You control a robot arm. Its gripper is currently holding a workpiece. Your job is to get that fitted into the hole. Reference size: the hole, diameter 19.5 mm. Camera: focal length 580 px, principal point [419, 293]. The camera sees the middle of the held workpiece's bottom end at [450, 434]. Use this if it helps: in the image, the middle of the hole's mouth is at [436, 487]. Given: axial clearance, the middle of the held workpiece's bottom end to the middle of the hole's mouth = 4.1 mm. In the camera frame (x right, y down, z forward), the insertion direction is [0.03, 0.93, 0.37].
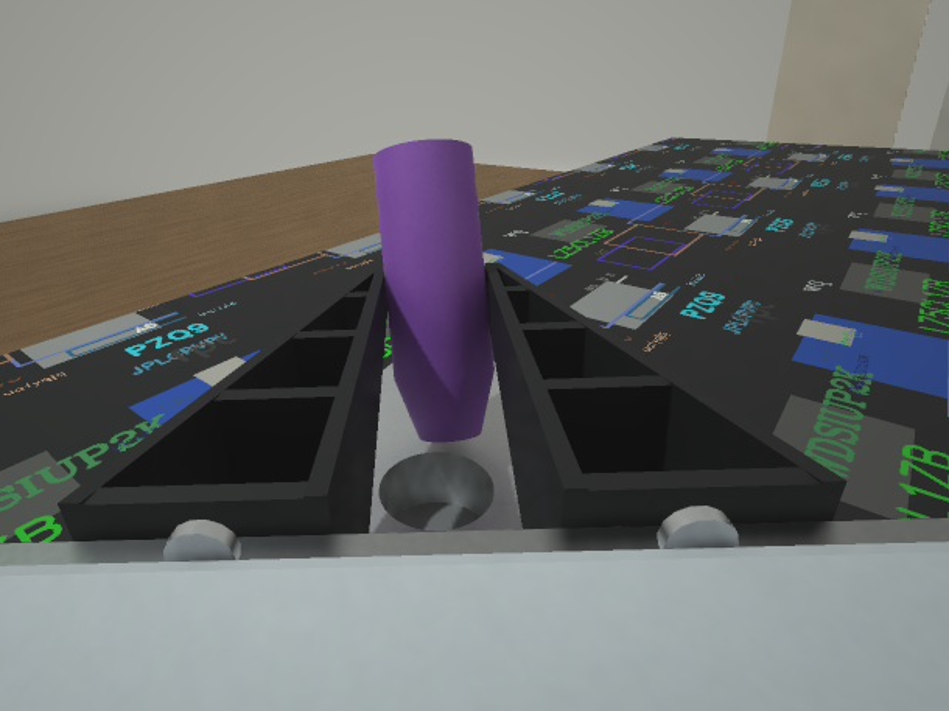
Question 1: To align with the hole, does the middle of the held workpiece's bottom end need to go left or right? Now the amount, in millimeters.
2.6 mm left
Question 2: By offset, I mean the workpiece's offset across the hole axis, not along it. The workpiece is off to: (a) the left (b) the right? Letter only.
b
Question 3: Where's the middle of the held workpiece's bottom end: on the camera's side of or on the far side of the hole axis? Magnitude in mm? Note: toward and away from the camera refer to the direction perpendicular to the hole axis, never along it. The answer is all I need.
9.2 mm to the far side
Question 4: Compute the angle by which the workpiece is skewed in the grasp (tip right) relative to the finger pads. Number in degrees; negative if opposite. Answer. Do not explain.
3
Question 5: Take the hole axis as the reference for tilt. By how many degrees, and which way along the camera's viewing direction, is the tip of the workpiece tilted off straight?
23° toward the camera
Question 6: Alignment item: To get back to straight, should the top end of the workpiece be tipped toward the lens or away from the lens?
The top end should be tipped 23° toward the lens.
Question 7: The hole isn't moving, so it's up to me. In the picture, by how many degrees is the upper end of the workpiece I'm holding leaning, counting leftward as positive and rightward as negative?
4°
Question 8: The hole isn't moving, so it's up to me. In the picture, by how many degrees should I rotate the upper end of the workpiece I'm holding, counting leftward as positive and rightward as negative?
-4°
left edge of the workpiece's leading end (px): [419, 437]
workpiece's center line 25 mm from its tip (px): [436, 297]
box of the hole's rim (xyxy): [378, 452, 494, 530]
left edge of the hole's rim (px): [379, 488]
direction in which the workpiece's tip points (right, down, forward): [0.10, 0.99, -0.03]
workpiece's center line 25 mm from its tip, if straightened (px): [448, 307]
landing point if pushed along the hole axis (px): [450, 453]
